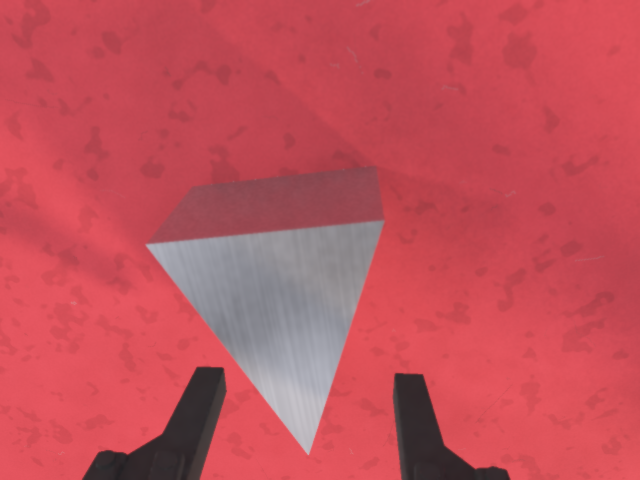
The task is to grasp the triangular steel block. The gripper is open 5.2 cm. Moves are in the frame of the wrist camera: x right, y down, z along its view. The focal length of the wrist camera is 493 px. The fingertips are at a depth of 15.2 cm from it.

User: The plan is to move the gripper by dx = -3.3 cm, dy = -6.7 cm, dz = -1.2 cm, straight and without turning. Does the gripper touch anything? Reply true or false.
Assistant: true
